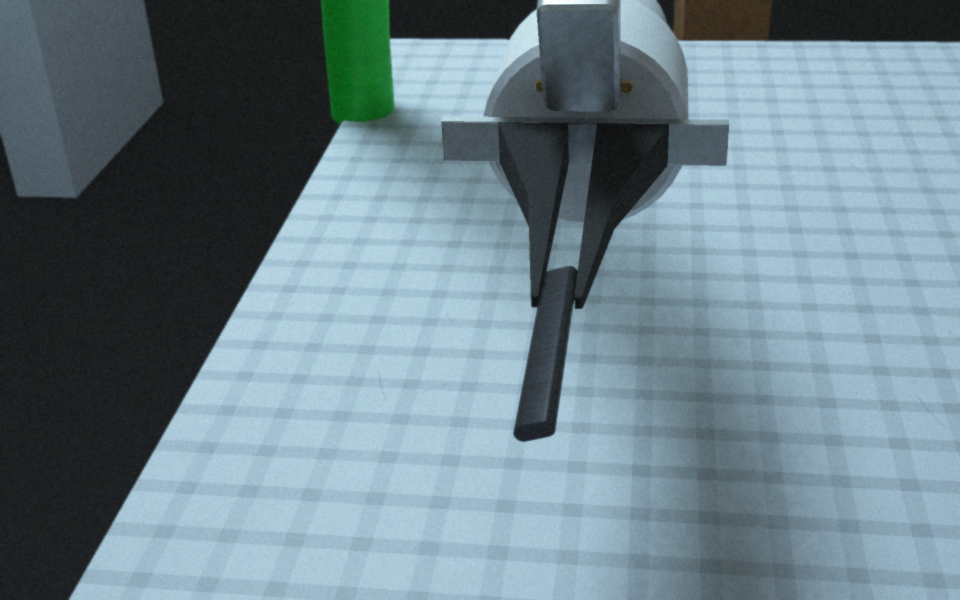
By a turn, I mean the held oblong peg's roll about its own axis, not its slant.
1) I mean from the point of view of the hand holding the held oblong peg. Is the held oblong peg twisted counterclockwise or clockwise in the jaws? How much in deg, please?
18° clockwise
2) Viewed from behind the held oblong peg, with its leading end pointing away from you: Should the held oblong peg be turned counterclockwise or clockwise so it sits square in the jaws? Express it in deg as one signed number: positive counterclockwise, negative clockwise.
18
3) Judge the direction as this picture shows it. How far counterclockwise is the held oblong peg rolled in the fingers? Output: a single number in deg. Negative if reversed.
18
